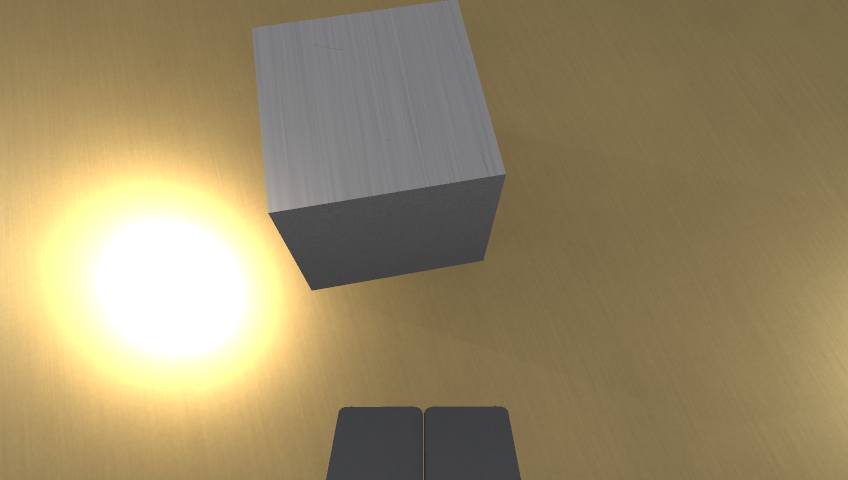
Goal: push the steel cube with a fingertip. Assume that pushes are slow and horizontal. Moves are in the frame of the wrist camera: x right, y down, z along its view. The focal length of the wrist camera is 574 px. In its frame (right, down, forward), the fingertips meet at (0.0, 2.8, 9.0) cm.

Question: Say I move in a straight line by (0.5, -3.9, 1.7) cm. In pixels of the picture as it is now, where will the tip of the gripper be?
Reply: (451, 181)

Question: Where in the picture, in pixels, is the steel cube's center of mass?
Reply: (379, 155)

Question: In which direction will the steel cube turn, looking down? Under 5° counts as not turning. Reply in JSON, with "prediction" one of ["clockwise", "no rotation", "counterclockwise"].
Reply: {"prediction": "counterclockwise"}
